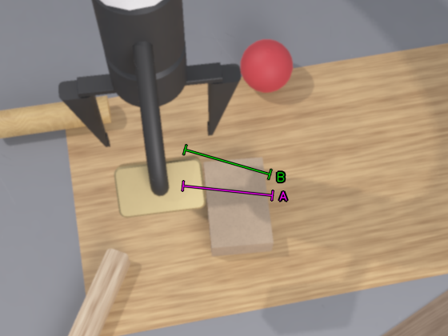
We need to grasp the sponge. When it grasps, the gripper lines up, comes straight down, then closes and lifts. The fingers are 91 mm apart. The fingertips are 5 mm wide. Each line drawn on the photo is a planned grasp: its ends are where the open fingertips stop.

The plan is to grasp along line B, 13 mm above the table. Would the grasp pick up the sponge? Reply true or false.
false
